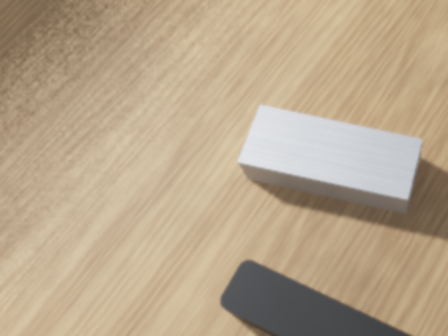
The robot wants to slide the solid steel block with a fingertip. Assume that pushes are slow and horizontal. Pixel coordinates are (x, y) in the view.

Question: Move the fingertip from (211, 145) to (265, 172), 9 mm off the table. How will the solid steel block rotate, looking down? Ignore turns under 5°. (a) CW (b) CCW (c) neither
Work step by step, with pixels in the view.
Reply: In the view, it goes mostly right.
The center of mass is at (333, 159).
The push's line passes below the center of mass.
Pushing right, below the center of mass, turns it counterclockwise.
Answer: b
